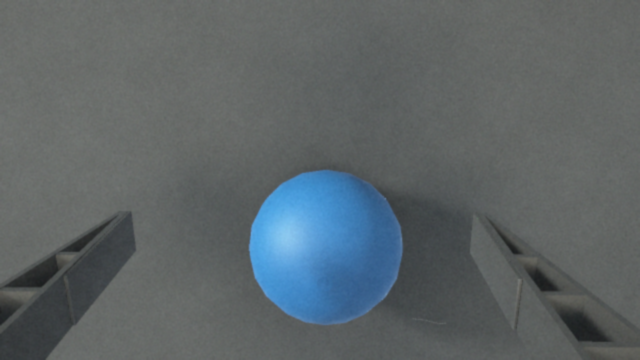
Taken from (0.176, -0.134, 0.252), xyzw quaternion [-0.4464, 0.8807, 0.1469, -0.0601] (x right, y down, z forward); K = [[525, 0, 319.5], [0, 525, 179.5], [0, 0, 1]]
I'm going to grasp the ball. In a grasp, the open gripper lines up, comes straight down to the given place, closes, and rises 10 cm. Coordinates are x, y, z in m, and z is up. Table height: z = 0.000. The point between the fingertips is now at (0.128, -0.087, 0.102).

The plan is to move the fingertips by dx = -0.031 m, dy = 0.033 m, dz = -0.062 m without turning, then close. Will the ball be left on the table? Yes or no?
No

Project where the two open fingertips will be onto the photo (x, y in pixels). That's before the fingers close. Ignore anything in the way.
(176, 266) and (409, 267)

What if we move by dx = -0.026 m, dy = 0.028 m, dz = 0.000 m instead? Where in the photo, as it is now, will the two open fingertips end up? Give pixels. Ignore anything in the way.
(124, 333) and (438, 336)

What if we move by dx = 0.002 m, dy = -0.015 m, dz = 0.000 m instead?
(165, 198) and (510, 199)

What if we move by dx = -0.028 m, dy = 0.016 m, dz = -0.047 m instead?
(193, 255) and (446, 256)

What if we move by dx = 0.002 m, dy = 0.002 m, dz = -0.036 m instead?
(162, 190) and (441, 191)

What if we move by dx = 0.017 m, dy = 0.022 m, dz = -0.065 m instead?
(124, 167) and (368, 167)

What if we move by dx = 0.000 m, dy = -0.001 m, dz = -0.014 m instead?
(151, 212) and (463, 213)

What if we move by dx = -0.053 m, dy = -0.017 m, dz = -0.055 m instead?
(292, 249) and (539, 250)
